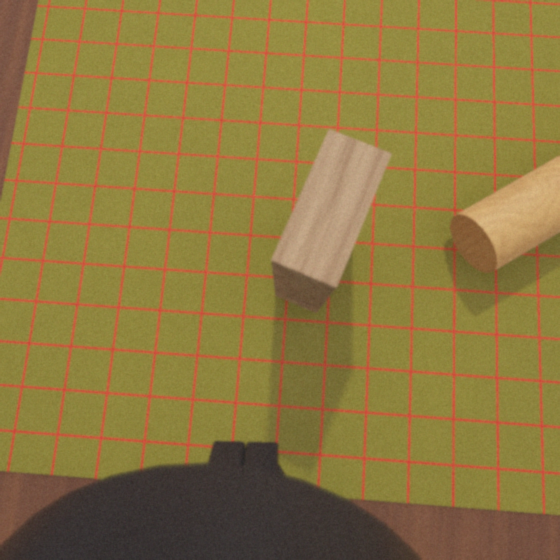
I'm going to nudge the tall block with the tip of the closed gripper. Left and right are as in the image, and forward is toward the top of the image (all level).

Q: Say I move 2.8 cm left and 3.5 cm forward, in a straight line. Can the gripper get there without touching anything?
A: Yes.
